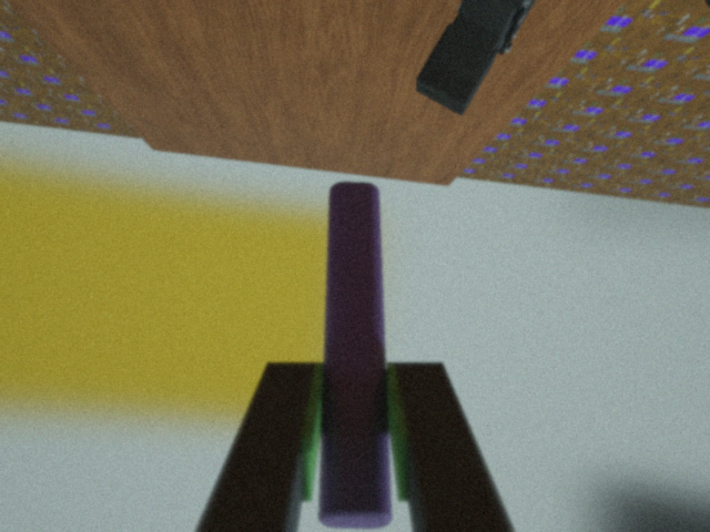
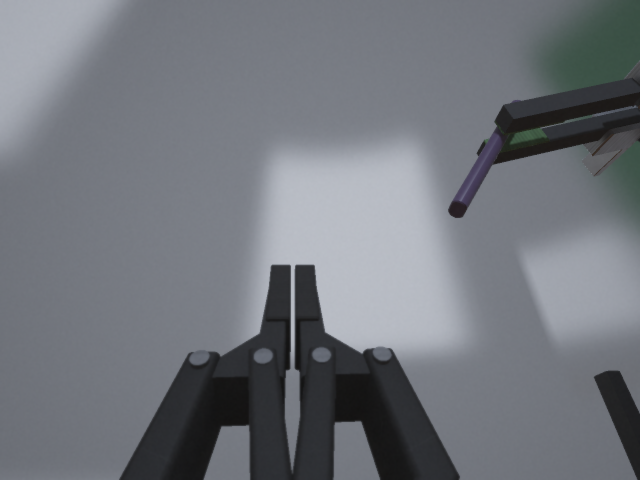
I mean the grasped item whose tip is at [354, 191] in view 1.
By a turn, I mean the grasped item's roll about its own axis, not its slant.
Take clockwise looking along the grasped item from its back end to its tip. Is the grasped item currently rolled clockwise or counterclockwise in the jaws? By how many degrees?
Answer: 3 degrees clockwise
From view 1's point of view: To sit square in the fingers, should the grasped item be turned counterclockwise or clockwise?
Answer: Counterclockwise
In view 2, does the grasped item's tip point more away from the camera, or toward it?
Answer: Toward
